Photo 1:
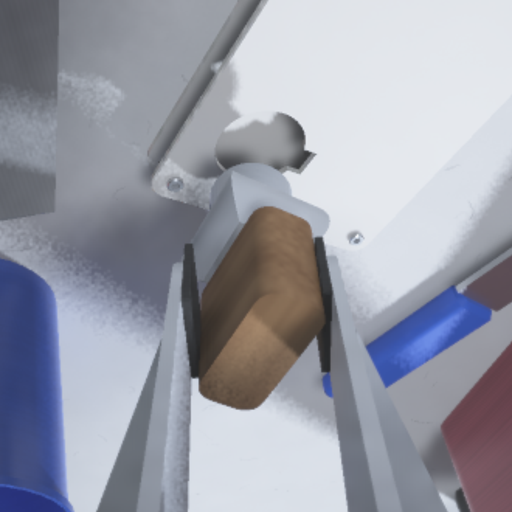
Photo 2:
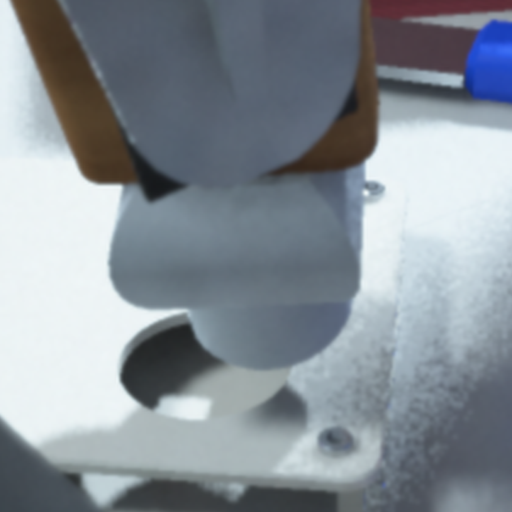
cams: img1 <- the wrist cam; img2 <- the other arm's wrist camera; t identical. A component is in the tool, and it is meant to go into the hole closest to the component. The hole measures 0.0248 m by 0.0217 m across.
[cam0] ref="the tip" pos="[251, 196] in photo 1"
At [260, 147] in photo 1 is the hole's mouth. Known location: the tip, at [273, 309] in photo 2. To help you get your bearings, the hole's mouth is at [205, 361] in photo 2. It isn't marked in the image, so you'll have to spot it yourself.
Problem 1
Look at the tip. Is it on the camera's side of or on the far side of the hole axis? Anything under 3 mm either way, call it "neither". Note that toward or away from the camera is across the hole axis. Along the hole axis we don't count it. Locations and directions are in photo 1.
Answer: Far side

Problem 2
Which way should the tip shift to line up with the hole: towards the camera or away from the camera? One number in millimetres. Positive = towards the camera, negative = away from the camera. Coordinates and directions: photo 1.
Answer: 7.1

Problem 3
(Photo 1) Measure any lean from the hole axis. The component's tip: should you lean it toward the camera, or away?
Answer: toward

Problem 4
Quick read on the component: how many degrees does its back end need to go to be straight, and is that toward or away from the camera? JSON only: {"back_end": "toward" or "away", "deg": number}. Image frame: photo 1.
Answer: {"back_end": "away", "deg": 13.0}

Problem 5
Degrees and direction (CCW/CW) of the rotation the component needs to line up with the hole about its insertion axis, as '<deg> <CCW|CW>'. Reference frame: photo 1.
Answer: 2.5 CW

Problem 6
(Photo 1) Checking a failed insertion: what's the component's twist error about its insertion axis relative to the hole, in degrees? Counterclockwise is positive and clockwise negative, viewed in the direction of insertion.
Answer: 2.5°

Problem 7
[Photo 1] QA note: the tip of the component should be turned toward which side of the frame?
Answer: Left
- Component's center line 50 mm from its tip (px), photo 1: [258, 346]
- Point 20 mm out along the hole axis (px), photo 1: [276, 208]
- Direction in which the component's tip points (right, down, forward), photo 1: [0.01, -0.62, 0.78]
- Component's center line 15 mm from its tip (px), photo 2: [249, 215]
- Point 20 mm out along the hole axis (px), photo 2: [190, 218]
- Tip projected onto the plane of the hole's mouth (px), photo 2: [275, 360]
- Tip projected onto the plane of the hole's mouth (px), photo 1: [245, 174]
